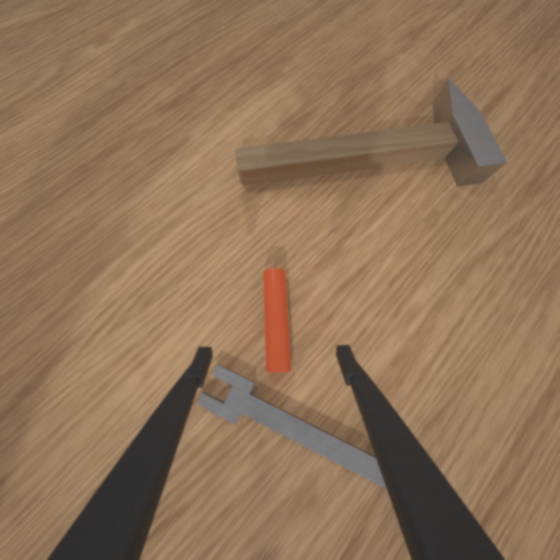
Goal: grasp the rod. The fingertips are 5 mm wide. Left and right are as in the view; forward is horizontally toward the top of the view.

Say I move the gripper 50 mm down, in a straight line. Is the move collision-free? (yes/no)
yes

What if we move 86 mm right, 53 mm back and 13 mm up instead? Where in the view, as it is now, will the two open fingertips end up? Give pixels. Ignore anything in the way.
(388, 472) and (536, 469)

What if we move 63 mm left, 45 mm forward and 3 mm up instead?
(109, 272) and (226, 271)

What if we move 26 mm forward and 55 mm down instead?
(231, 319) and (317, 318)

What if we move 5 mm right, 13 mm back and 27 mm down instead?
(228, 374) and (334, 373)

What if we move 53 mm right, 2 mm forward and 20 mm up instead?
(313, 346) and (452, 345)

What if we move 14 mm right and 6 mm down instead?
(239, 352) and (357, 351)

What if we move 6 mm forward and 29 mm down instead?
(223, 343) and (325, 342)

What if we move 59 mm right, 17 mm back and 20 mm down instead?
(315, 382) and (425, 380)
